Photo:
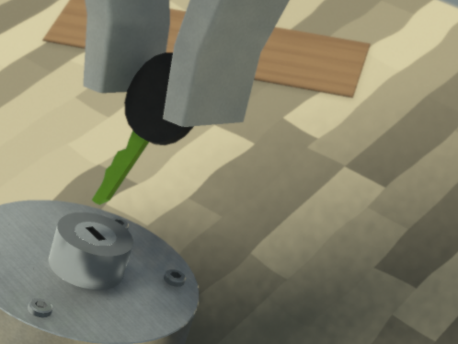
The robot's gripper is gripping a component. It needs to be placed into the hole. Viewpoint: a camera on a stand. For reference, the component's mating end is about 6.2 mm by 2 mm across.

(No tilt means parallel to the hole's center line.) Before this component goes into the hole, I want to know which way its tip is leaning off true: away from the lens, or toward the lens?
Toward the lens
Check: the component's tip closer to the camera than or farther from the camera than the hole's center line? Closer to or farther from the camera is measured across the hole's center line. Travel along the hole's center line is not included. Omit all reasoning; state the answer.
Farther
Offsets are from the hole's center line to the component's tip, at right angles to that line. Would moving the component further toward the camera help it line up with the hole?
Yes
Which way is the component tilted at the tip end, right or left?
Left
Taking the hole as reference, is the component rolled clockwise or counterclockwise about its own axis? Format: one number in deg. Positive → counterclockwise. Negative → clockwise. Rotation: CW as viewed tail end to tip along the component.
+1
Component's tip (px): (95, 202)
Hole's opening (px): (95, 233)
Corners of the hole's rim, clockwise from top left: (84, 227), (92, 226), (106, 239), (98, 241)
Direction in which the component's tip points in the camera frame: [-0.56, 0.80, 0.22]
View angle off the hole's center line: 59 degrees
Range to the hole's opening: 33.4 cm
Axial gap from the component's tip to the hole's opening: 8.8 mm
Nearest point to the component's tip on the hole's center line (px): (103, 207)
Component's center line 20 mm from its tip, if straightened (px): (112, 140)
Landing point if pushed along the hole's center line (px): (88, 228)
